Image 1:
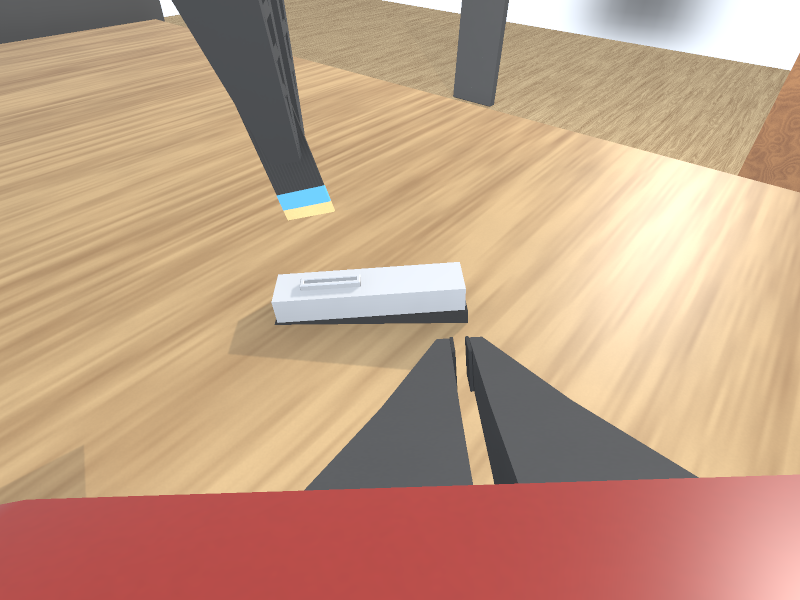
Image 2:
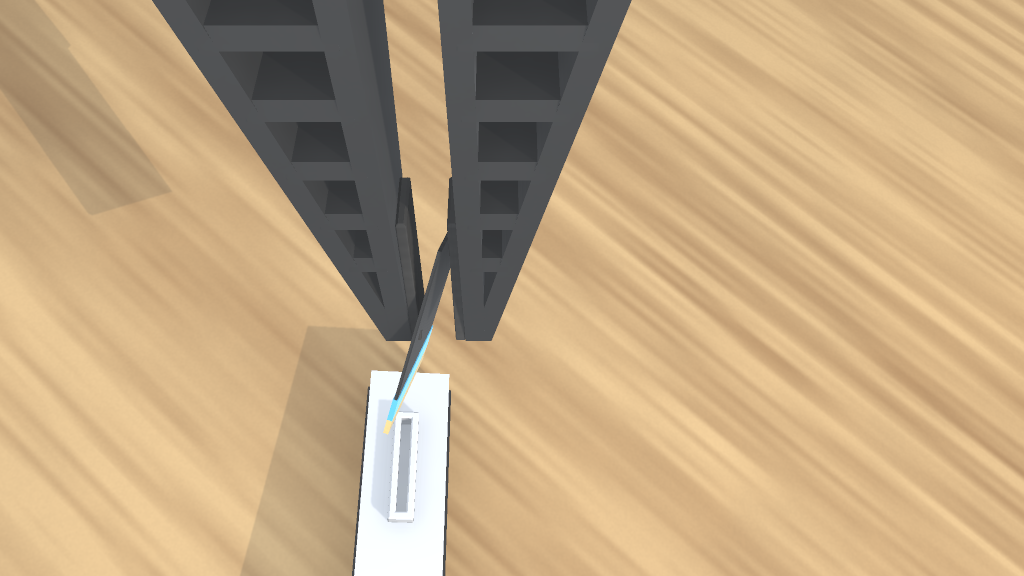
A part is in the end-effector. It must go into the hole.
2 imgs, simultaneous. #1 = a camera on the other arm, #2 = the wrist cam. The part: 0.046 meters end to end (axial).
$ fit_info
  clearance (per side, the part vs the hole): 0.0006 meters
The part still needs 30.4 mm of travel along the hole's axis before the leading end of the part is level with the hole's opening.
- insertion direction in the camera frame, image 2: [-0.11, 0.51, 0.85]
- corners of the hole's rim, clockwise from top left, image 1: (304, 279), (356, 276), (356, 279), (303, 283)
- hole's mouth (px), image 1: (330, 279)
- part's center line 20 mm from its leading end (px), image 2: (425, 324)

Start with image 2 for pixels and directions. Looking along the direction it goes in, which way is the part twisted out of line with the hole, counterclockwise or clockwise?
It's twisted 18° clockwise out of line.

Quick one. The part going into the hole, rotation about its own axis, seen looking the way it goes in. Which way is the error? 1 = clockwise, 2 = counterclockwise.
1

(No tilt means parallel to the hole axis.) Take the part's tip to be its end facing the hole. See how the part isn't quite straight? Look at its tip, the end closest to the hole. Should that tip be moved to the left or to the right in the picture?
Right

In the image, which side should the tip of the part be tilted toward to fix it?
Right
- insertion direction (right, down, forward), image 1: [0.06, 0.76, 0.65]

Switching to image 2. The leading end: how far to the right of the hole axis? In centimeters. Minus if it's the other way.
-0.1
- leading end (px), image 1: (311, 215)

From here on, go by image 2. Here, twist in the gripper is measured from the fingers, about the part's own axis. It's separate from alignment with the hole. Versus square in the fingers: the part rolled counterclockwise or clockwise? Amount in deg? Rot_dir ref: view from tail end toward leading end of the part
15° clockwise
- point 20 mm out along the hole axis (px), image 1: (322, 238)

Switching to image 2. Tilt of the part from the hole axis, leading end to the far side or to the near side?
near side
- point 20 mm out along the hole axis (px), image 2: (405, 427)
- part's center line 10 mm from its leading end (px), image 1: (300, 190)
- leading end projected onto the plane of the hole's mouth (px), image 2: (401, 452)
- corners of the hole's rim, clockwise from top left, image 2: (401, 417), (411, 417), (406, 511), (395, 510)

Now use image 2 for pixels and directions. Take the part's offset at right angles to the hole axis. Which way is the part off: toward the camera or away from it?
Away from the camera, 2 mm.

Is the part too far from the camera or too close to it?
Too far from the camera, by 2 mm.
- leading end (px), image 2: (403, 394)
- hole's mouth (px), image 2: (403, 463)
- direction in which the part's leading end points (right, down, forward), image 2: [-0.26, 0.69, 0.68]
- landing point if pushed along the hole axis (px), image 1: (324, 281)
